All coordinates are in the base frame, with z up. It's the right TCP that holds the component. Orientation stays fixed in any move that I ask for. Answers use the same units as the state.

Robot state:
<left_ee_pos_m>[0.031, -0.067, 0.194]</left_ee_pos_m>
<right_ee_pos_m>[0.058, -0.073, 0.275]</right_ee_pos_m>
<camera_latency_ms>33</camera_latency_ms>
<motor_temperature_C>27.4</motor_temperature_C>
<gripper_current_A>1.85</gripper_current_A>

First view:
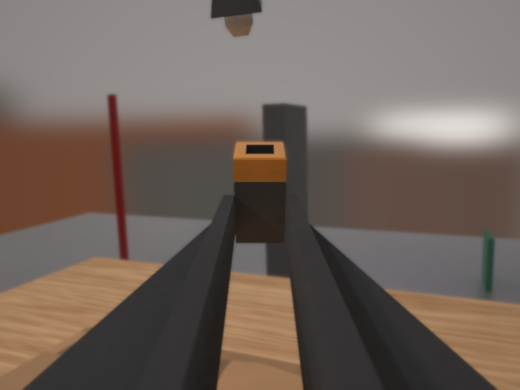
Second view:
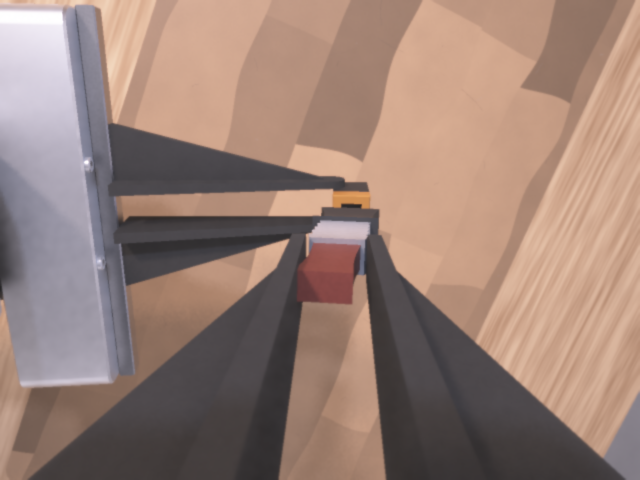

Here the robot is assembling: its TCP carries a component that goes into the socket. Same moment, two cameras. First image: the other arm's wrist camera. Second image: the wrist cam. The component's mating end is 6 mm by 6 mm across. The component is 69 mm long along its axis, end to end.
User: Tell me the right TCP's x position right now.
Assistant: 0.058
